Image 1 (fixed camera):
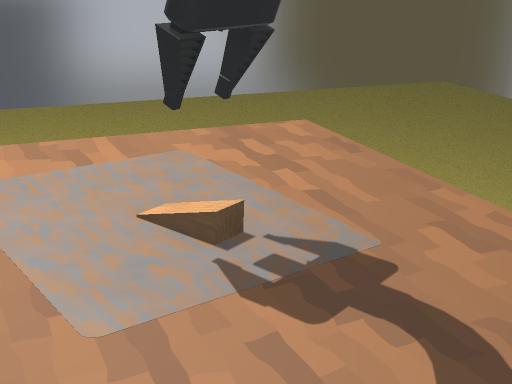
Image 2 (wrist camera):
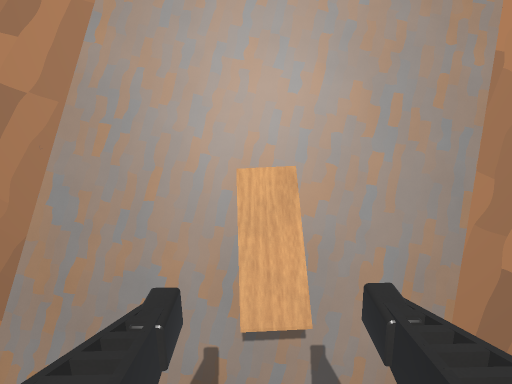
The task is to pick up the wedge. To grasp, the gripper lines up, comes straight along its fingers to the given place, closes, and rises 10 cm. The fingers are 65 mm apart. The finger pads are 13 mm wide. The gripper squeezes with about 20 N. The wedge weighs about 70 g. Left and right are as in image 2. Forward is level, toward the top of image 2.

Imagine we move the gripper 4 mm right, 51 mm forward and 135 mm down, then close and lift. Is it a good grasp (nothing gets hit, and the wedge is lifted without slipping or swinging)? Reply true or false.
true

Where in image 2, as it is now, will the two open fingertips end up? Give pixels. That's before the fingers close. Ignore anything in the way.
[228, 197] and [311, 195]
